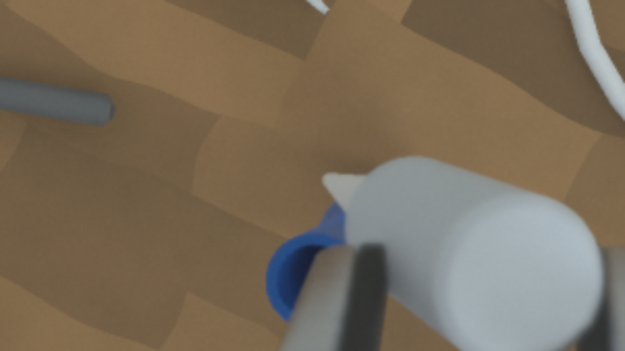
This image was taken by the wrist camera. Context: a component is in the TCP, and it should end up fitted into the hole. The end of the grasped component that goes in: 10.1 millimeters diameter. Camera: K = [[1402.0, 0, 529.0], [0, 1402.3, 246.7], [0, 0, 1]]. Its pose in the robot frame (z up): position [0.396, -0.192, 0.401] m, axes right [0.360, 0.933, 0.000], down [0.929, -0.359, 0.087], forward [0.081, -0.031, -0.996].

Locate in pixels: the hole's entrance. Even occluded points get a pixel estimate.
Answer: [314, 282]
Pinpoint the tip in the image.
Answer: [329, 180]
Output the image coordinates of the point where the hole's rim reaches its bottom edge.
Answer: [314, 319]
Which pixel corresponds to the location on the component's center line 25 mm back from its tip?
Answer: [365, 199]
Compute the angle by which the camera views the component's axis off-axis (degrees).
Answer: 12°
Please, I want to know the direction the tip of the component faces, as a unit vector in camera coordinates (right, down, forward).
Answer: [-0.32, -0.14, 0.94]
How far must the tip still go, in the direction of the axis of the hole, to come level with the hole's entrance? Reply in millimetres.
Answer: Can't tell exactly from nearly end-on: roughly 5 to 28 mm. A look from the side would help.
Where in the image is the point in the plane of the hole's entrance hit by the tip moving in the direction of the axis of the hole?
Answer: [338, 177]
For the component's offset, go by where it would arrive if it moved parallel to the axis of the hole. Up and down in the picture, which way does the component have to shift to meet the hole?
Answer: Down
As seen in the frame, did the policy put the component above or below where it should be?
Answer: Above
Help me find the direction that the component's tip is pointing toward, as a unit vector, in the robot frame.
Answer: [-0.17, -0.27, -0.95]
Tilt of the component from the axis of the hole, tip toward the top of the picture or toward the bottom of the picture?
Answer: up
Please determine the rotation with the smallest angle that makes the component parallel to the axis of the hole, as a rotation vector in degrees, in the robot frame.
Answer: [16, -10, 0]
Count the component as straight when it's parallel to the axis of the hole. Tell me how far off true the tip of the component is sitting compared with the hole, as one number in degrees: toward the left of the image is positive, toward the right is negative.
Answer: 19°
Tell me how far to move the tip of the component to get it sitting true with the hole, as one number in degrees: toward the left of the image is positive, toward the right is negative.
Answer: -19°
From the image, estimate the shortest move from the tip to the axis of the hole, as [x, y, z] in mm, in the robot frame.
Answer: [13.4, -9.3, 0.0]
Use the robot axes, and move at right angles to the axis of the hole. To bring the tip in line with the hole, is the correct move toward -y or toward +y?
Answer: -y
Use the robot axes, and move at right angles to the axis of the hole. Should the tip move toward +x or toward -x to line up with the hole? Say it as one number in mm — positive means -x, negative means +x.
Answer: -13
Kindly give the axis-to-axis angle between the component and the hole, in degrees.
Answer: 19°
